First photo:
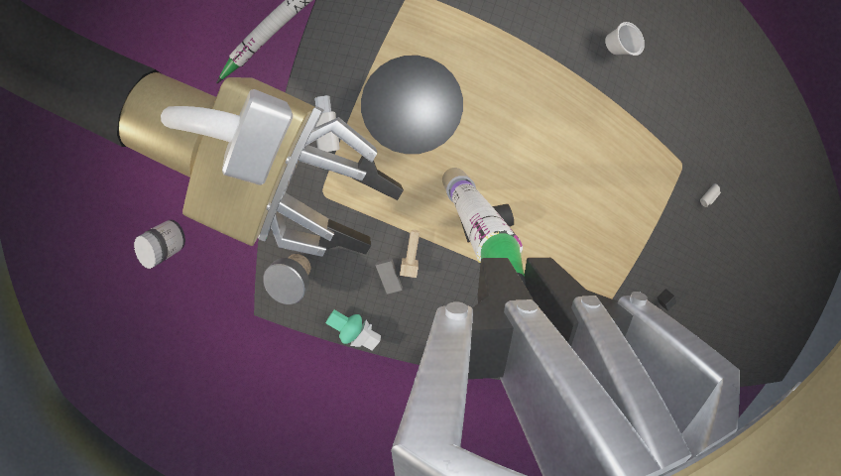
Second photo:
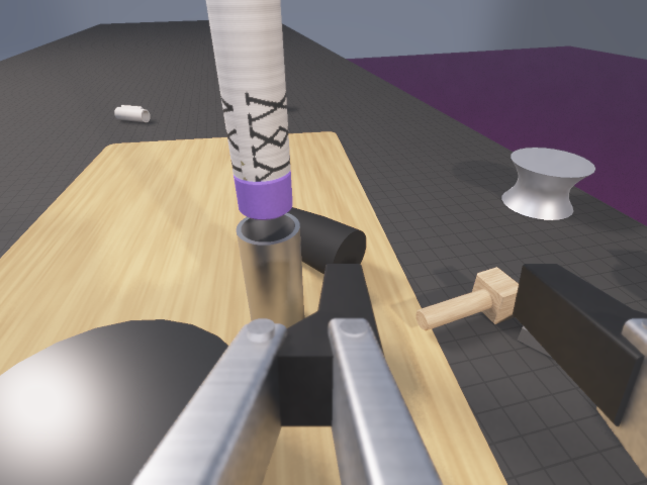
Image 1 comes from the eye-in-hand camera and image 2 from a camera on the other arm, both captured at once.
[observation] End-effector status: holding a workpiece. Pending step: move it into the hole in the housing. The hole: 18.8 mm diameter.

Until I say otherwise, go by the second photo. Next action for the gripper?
It's lined up and straight, so guide it straight in.
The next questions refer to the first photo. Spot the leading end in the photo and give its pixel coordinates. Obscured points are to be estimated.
(462, 192)
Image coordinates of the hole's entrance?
(461, 190)
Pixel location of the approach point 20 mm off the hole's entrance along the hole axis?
(465, 196)
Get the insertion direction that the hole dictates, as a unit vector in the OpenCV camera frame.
[0.00, -0.35, 0.94]
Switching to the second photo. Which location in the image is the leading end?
(266, 207)
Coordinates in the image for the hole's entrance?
(268, 226)
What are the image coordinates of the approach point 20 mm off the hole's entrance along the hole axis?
(262, 173)
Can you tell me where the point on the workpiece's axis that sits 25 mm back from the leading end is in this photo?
(258, 134)
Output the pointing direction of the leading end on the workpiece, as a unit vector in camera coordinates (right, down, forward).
[0.01, 0.82, 0.57]
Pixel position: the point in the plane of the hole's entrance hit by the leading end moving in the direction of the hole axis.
(268, 226)
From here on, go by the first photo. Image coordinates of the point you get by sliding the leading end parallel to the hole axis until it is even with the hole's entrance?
(461, 190)
